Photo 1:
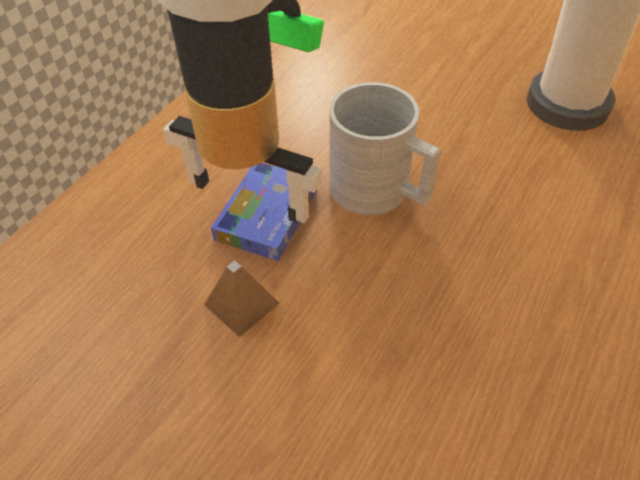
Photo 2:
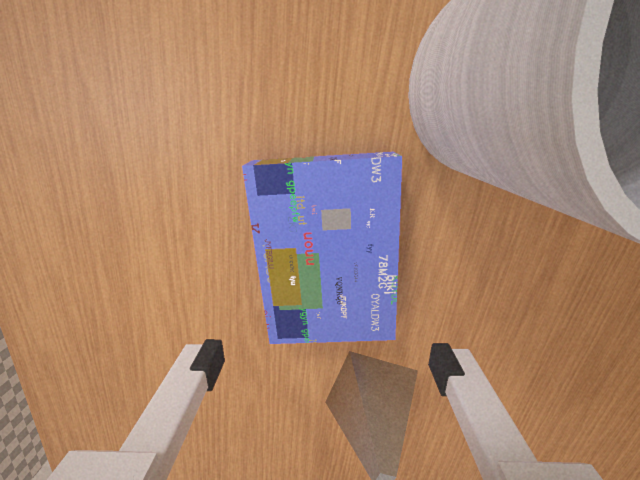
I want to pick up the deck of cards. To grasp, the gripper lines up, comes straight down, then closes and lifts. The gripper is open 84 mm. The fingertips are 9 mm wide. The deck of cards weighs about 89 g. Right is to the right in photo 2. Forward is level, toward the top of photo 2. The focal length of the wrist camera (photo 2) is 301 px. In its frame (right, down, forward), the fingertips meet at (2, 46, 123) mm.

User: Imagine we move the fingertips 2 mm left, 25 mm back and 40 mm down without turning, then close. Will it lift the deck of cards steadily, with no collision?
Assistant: No

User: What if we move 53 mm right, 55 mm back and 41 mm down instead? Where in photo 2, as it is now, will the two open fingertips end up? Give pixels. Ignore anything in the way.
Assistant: (343, 376) and (484, 379)

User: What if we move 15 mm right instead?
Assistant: (260, 351) and (467, 354)
